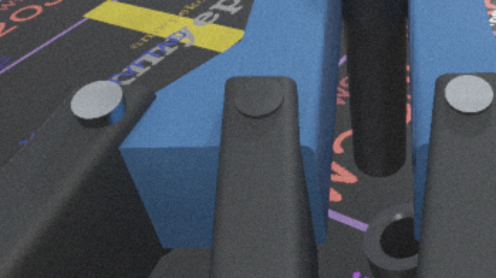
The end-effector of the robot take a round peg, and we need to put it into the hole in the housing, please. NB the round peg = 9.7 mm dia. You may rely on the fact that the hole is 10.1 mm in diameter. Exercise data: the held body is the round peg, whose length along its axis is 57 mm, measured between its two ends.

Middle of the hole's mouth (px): (404, 234)
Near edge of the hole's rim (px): (409, 254)
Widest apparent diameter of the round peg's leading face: 53 px
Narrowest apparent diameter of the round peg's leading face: 44 px
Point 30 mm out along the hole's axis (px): (369, 118)
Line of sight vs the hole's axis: 43°
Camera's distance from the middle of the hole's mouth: 14.8 cm
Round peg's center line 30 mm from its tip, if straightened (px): (339, 18)
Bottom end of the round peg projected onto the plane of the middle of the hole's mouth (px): (404, 234)
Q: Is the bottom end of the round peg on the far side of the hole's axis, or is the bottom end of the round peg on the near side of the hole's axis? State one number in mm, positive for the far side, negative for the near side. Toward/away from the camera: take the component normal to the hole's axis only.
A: 0
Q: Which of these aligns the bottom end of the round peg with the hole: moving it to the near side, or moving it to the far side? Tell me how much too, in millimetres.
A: 0 mm
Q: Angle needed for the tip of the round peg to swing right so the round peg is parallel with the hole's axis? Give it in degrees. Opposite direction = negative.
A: 9
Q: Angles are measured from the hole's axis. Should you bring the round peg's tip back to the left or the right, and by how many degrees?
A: The right, 9°
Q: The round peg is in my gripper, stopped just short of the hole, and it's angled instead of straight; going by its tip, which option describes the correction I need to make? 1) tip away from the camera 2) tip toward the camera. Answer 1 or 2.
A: 2
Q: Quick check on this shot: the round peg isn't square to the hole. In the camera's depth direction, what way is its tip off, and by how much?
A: Away from the camera, 15°
